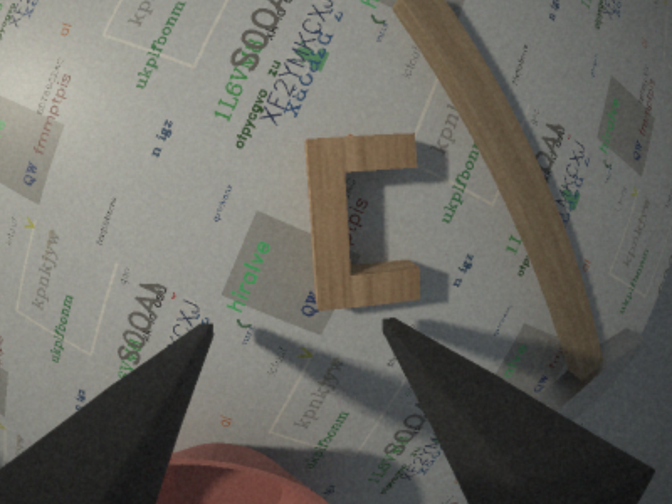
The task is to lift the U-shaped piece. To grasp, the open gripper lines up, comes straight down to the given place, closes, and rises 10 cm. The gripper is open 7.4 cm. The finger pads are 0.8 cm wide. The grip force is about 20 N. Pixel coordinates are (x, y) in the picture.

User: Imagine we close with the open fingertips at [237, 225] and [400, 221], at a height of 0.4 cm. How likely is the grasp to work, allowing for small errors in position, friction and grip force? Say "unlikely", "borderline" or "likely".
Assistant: likely
